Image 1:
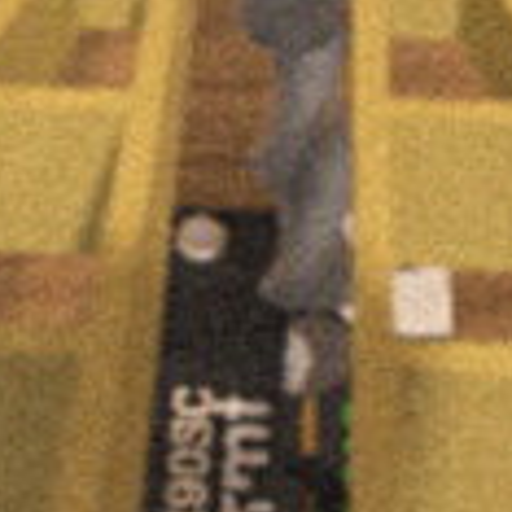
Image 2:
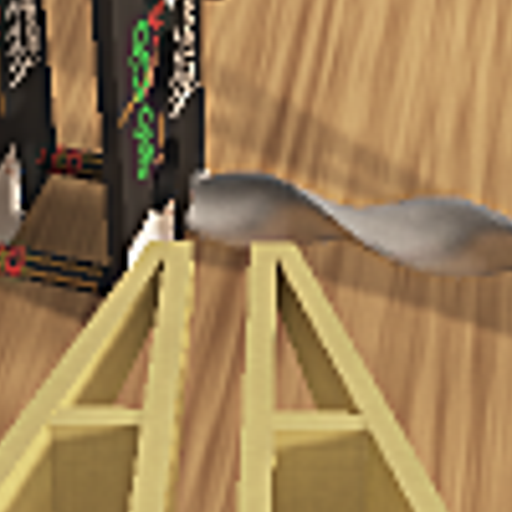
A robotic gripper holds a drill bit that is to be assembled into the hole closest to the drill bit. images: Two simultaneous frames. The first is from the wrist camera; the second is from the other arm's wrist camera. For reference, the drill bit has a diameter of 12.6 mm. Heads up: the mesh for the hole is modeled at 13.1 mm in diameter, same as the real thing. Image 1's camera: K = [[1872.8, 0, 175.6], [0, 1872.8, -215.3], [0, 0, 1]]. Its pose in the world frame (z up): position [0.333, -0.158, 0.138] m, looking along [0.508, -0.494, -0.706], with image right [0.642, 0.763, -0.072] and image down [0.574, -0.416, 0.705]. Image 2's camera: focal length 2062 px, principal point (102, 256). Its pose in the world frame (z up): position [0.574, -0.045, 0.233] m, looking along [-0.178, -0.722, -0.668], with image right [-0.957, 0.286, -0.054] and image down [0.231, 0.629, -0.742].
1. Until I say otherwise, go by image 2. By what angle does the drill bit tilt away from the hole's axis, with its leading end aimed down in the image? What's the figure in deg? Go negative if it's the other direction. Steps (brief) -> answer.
Leading end at (198, 203)
30 mm back along its center line: (380, 227)
If it were straight, that would be at (378, 239)
The difference has a component of 11.8 px up in the image
At about 6.36 px/mm, that's 11.8 / 6.36 = 1.9 mm
Its tail end leans asin(1.9 / 30) = 4° that way, so its leading end points down in the image
So: 4

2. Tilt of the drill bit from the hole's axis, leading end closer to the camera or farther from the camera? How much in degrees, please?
1° farther

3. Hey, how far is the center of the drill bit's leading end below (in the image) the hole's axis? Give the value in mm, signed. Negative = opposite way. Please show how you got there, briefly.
Leading end at (198, 203), hole at (165, 174)
Gap along the axis ≈ 5.5 mm
Pushed straight in, it lands at (165, 196)
Its miss has a component of 21.6 px down in the image
Scale that way ≈ 6.18 px/mm
Offset = 21.6 / 6.18 = 3.5 mm
So: 3.5

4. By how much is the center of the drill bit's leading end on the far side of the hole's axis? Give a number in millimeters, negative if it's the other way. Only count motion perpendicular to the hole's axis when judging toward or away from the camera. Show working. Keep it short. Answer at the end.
Image 2: leading end at (198, 203), hole at (165, 174)
Image 1: leading end at (308, 290), hole at (304, 344)
Let g be the gap along the axis, d the offset away from image 2's camera, and s the offset downward in image 2
s ≈ 3.5 mm
In image 2 it looks 6.0 mm out along the axis: 0.96 g + 0.27 d = 6.0
In image 1 it looks 0.5 mm across the axis (right is positive): -0.73 d + 0.69 s = 0.5
Solving: g = 5.5 mm, d = 2.6 mm
So: 2.6

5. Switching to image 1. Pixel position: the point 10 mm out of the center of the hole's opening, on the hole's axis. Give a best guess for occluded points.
(304, 303)

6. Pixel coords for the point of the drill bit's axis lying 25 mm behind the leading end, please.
(303, 189)

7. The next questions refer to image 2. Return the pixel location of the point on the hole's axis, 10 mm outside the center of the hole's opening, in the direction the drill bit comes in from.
(224, 186)

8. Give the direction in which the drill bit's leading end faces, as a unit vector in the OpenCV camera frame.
[-0.94, -0.14, 0.32]

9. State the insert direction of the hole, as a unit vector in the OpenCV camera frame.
[-0.93, -0.20, 0.30]

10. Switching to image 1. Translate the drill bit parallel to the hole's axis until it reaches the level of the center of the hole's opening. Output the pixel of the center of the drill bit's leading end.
(308, 313)

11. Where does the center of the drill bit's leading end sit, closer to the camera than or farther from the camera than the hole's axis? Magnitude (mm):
4.3 mm farther

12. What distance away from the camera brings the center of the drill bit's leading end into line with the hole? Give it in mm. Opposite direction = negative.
-4.3
